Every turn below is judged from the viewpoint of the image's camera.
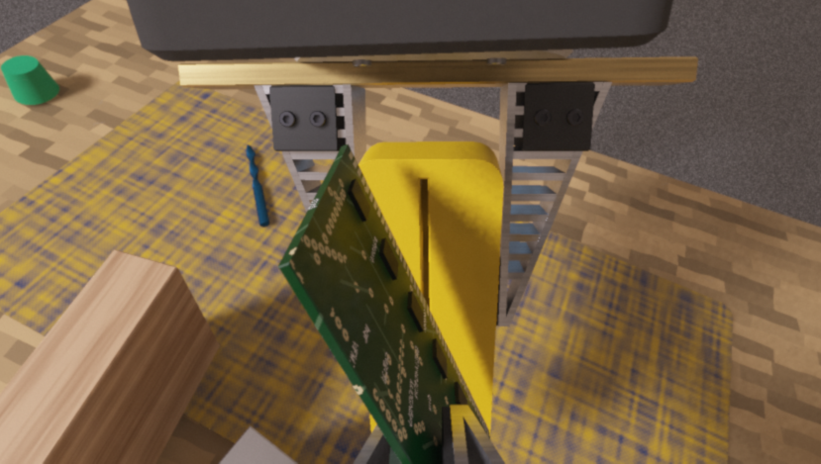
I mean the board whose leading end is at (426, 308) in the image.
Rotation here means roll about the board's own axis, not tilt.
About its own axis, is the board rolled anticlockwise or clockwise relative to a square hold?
Anticlockwise

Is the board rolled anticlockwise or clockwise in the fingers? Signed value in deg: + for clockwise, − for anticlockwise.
-21
